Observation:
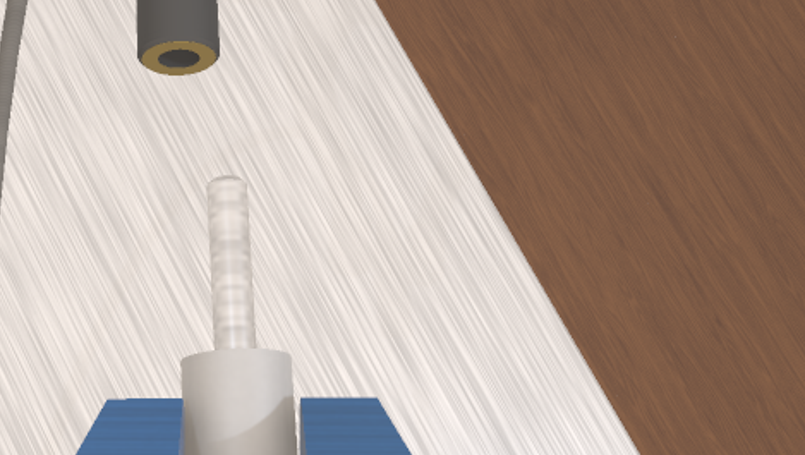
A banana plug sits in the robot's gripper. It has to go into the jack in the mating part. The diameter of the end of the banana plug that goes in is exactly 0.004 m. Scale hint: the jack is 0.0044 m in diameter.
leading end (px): (226, 179)
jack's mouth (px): (178, 58)
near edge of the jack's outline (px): (178, 48)
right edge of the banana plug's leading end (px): (240, 179)
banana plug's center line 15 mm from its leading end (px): (234, 328)
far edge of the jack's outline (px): (179, 68)
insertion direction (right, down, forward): [-0.04, -0.94, 0.34]
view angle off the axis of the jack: 63 degrees
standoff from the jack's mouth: 15 mm
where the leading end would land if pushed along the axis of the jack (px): (219, 47)
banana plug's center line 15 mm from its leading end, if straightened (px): (234, 327)
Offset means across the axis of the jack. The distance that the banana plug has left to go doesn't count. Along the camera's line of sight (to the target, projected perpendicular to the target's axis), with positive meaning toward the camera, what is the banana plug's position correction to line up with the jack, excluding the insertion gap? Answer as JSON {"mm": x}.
{"mm": -2}
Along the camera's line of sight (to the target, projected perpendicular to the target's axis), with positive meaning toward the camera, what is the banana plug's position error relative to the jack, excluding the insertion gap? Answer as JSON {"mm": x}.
{"mm": 2}
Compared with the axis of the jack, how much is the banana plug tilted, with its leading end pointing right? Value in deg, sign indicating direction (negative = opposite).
0
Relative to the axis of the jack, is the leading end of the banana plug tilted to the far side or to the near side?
near side
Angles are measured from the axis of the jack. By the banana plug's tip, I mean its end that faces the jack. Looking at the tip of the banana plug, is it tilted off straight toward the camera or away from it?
Toward
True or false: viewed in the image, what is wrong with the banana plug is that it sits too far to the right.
True
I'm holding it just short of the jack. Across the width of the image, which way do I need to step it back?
To the left.
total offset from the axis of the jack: 5 mm
